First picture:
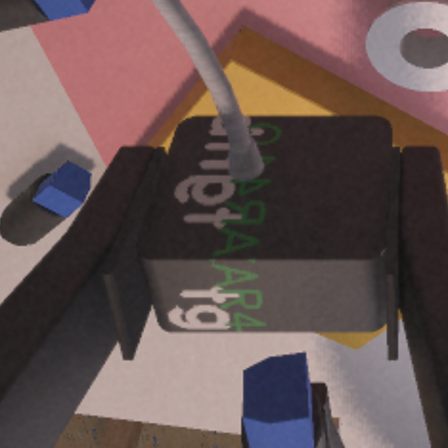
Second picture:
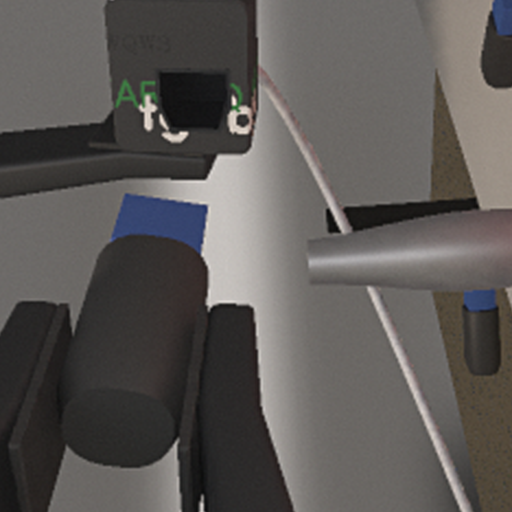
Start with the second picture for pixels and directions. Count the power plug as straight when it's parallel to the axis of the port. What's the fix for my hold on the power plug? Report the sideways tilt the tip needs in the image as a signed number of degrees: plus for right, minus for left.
2°

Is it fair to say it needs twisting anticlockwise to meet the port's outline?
Yes

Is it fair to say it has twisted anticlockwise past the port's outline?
No

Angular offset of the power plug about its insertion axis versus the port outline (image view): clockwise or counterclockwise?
clockwise

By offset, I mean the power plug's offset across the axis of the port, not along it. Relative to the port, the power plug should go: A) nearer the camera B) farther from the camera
A

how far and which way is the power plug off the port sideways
1.8 mm right
